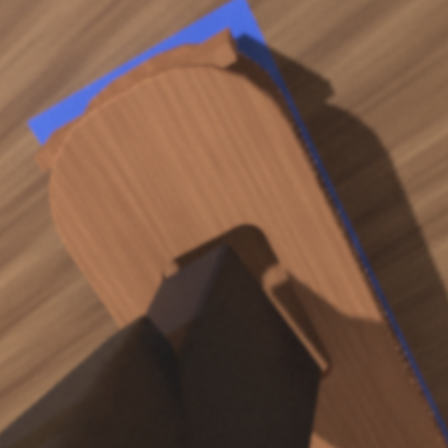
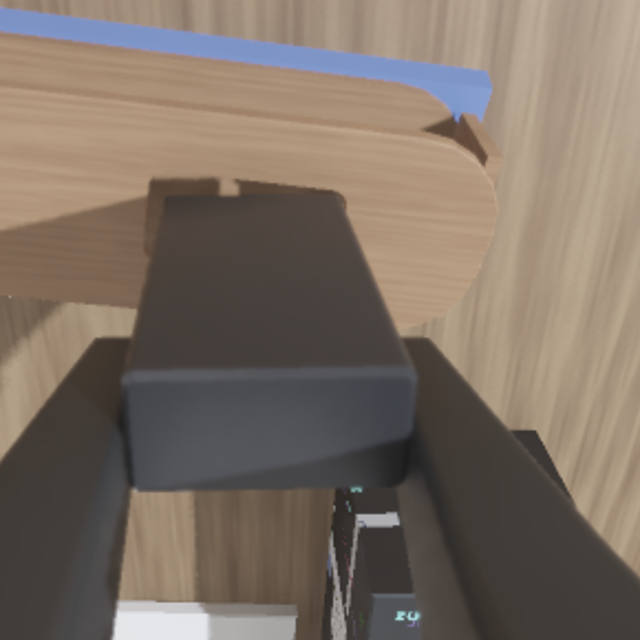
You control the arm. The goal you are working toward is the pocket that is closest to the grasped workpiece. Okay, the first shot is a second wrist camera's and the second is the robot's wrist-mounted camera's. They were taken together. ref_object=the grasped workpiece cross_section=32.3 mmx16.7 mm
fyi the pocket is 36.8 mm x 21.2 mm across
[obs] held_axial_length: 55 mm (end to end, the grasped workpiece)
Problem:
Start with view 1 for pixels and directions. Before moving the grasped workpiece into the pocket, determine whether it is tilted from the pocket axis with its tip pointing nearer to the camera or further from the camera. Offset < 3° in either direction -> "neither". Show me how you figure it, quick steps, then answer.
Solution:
Tip at (243, 326)
30 mm back along its center line: (212, 425)
If it were straight, that would be at (245, 412)
The difference has a component of 13.9 px further from the camera
At about 5.22 px/mm, that's 13.9 / 5.22 = 2.7 mm
Its back end leans asin(2.7 / 30) = 5° that way, so its tip points nearer to the camera
So: nearer
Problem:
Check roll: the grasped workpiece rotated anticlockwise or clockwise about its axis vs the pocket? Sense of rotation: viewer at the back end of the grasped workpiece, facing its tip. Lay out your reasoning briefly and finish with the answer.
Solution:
Across its tip, its midline runs from (194, 264) to (287, 383)
Matched to the pocket, that would run from (203, 259) to (278, 387)
So it's rolled about 8° anticlockwise
So: anticlockwise
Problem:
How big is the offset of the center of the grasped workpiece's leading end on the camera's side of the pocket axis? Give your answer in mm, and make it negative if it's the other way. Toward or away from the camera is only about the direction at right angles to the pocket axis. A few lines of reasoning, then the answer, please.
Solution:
View 1: tip at (243, 326), pocket at (250, 322)
View 2: tip at (251, 235), pocket at (243, 228)
Let g be the gap along the axis, d the offset away from view 1's camera, and s the offset to the right in view 1
s ≈ -1.4 mm
In view 1 it looks 0.7 mm out along the axis: 0.45 g + 0.89 d + 0.01 s = 0.7
In view 2 it looks 1.3 mm out along the axis: 0.57 g - 0.45 d + 0.68 s = 1.3
Solving: g = 3.3 mm, d = -0.9 mm
So: 0.9
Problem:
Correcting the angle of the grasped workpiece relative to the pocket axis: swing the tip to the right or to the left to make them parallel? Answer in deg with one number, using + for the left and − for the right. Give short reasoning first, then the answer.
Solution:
Tip at (243, 326)
30 mm back along its center line: (212, 425)
If it were straight, that would be at (245, 412)
The difference has a component of 33.6 px to the left
At about 6.24 px/mm, that's 33.6 / 6.24 = 5.4 mm
Its back end leans asin(5.4 / 30) = 10° that way, so its tip points to the right
So: 10
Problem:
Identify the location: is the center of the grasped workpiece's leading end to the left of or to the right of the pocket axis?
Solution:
left
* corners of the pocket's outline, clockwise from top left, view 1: (154, 268), (255, 216), (338, 372), (245, 414)
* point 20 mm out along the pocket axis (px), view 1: (252, 374)
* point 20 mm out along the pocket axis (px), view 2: (243, 298)
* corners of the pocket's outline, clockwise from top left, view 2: (149, 168), (350, 192), (327, 282), (142, 262)
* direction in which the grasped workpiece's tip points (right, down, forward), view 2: [-0.03, -0.36, 0.93]
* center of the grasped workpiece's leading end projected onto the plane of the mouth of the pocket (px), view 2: (251, 225)
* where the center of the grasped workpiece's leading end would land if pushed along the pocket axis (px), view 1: (242, 319)
